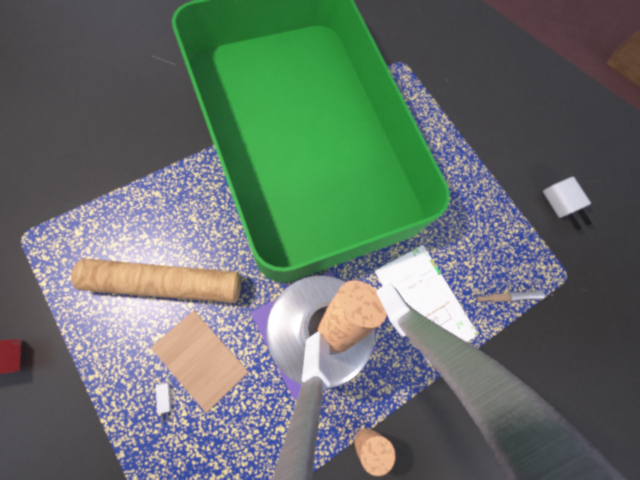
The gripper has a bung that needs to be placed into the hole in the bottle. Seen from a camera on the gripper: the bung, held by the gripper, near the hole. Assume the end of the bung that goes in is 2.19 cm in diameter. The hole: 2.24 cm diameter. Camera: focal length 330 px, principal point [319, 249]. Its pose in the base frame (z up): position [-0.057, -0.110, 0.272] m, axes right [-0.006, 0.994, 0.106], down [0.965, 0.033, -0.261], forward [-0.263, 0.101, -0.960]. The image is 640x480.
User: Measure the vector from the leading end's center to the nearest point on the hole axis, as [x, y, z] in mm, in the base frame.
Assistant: [-3.6, -1.9, 0.0]

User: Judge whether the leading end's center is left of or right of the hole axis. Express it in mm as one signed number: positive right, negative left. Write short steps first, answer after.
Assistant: Leading end at [335, 334], hole at [329, 327]
Gap along the axis ≈ 6.2 mm
Pushed straight in, it lands at [333, 335]
Its miss has a component of 3.5 px right
Scale that way ≈ 1.93 px/mm
Offset = 3.5 / 1.93 = 1.8 mm
Final answer: 1.8

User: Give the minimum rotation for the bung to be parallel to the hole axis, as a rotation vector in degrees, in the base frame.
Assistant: [16, 26, 0]

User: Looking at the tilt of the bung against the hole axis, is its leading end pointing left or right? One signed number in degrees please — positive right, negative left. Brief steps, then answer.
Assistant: Leading end at [335, 334]
30 mm back along its center line: [361, 303]
If it were straight, that would be at [346, 334]
The difference has a component of 18.3 px right
At about 2.34 px/mm, that's 18.3 / 2.34 = 7.8 mm
Its tail end leans asin(7.8 / 30) = 15° that way, so its leading end points left
Final answer: -15

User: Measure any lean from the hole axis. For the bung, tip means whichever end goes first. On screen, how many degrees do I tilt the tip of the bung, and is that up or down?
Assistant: 25°, up

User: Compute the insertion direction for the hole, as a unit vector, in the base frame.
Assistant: [0.00, 0.00, -1.00]
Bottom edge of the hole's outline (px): [329, 350]
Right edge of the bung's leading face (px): [351, 337]
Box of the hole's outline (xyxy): [308, 306, 350, 350]
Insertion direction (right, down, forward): [-0.11, 0.26, 0.96]
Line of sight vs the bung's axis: 36°
